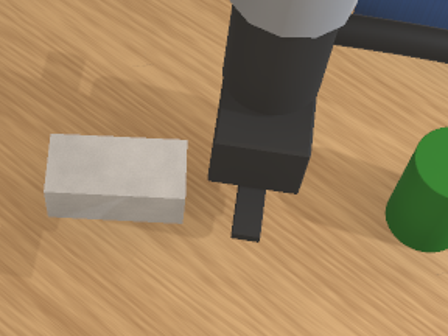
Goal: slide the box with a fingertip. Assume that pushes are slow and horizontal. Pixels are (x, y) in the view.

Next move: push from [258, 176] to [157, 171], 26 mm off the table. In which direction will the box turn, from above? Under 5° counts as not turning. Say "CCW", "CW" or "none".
none
